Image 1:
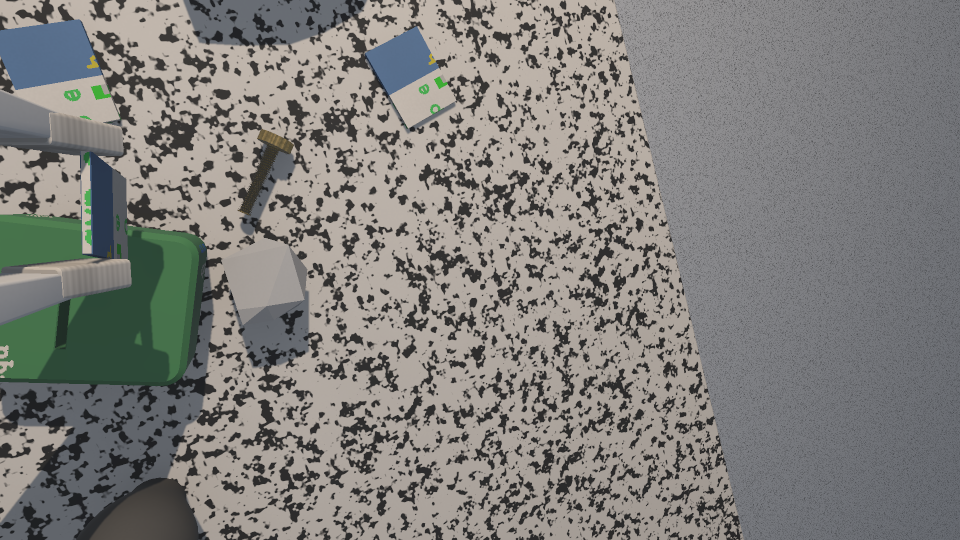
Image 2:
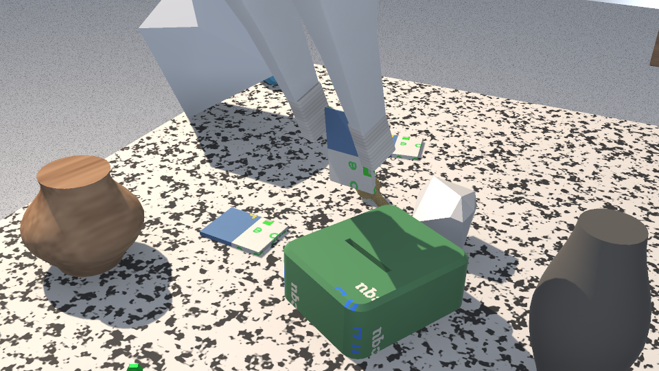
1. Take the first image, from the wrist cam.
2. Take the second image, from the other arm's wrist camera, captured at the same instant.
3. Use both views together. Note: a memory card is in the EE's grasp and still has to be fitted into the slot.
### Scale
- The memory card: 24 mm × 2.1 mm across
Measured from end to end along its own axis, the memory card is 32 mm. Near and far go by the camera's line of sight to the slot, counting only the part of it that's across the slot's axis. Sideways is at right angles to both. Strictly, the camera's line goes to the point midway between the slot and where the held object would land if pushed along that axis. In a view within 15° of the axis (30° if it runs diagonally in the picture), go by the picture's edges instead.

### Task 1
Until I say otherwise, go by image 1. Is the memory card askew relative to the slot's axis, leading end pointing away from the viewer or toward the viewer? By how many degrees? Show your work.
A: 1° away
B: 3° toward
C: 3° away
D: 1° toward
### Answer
Leading end at (123, 220)
30 mm back along its center line: (89, 203)
If it were straight, that would be at (87, 223)
The difference has a component of 9.0 px toward the viewer
At about 5.0 px/mm, that's 9.0 / 5.0 = 1.8 mm
Its back end leans asin(1.8 / 30) = 3° that way, so its leading end points away from the viewer
So: C
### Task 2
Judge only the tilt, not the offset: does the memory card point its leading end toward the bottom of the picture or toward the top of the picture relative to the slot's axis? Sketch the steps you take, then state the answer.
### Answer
Leading end at (123, 220)
30 mm back along its center line: (89, 203)
If it were straight, that would be at (87, 223)
The difference has a component of 18.8 px toward the top of the picture
At about 4.55 px/mm, that's 18.8 / 4.55 = 4.1 mm
Its back end leans asin(4.1 / 30) = 8° that way, so its leading end points toward the bottom of the picture
So: Down
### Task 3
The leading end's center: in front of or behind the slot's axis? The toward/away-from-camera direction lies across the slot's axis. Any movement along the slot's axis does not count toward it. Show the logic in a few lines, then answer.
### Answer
Image 1: leading end at (123, 220), slot at (63, 308)
Image 2: leading end at (352, 186), slot at (367, 254)
Let g be the gap along the axis, d the offset away from image 1's camera, and s the offset downward in image 1
s ≈ -19.1 mm
In image 1 it looks -23.5 mm out along the axis: 0.34 g + 0.93 d + 0.14 s = -23.5
In image 2 it looks 27.0 mm out along the axis: 0.81 g - 0.54 d - 0.22 s = 27.0
Solving: g = 10.6 mm, d = -26.3 mm
So: In front
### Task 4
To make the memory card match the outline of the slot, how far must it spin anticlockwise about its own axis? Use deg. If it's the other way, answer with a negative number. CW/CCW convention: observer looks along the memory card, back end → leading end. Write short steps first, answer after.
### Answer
Across its leading end, its midline runs from (122, 178) to (123, 262)
Matched to the slot, that would run from (129, 179) to (116, 262)
So it's rolled about 8° anticlockwise
So: -8
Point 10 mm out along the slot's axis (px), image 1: (50, 315)
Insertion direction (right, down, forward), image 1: [-0.37, -0.11, 0.92]
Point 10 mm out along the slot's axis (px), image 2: (369, 232)
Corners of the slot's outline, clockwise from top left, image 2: (345, 240), (350, 238), (391, 269), (386, 272)
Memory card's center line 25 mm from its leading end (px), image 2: (348, 128)
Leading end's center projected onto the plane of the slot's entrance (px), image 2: (351, 209)
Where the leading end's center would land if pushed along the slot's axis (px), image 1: (132, 219)
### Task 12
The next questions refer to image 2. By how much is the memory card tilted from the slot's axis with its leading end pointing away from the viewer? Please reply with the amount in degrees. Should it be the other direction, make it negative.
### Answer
-6
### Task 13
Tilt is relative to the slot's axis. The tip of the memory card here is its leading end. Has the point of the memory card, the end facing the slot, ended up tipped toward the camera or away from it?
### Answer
Toward the camera
